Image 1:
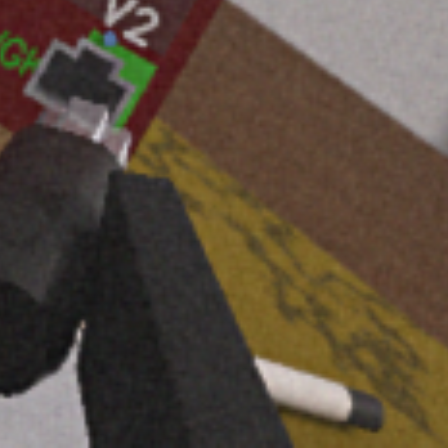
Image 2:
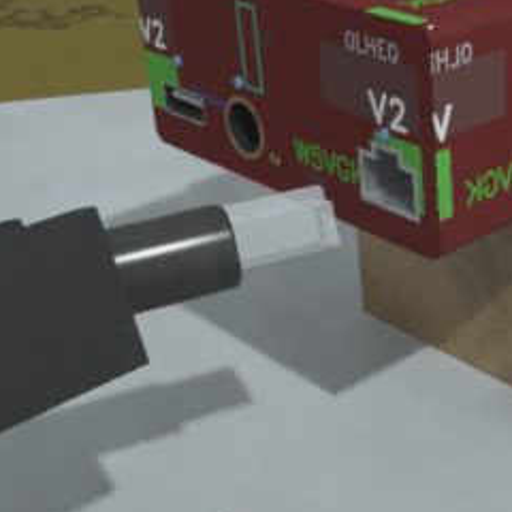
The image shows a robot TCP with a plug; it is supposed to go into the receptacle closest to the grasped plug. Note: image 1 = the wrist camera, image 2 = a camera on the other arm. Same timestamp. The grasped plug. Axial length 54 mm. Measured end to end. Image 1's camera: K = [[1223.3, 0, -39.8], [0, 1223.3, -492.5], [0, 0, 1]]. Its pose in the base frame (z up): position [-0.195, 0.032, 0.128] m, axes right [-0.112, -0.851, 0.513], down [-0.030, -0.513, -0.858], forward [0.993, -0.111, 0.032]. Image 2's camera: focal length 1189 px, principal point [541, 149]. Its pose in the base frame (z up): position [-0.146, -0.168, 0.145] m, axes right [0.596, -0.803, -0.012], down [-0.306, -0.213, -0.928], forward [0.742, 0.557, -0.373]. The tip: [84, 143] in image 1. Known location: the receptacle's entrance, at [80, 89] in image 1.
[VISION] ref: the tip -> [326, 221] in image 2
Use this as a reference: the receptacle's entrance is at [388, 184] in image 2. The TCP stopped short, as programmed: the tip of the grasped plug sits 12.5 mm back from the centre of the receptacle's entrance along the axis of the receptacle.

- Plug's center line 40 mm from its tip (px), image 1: [17, 266]
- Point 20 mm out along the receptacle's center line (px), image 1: [99, 160]
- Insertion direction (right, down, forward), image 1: [-0.03, 0.02, 1.00]
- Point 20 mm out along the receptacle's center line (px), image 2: [284, 226]
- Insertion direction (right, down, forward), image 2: [0.67, -0.28, 0.68]
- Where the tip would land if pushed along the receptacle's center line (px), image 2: [389, 195]
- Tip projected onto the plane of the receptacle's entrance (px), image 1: [73, 100]
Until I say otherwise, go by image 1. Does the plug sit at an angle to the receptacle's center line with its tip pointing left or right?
Right
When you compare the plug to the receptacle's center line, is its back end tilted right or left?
Left
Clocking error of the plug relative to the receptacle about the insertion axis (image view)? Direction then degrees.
CCW 21 deg
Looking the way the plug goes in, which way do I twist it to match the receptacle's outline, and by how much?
Clockwise, 21°
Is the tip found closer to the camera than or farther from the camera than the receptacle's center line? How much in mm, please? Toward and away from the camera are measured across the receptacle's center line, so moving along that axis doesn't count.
Farther, 1.3 mm
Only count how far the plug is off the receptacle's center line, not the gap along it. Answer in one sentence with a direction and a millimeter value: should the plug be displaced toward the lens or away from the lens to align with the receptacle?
It should be displaced 1.3 mm toward the lens.
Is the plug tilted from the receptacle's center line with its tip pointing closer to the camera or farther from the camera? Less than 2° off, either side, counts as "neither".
Farther
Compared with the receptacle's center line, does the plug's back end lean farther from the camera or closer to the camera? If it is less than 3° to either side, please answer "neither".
Closer
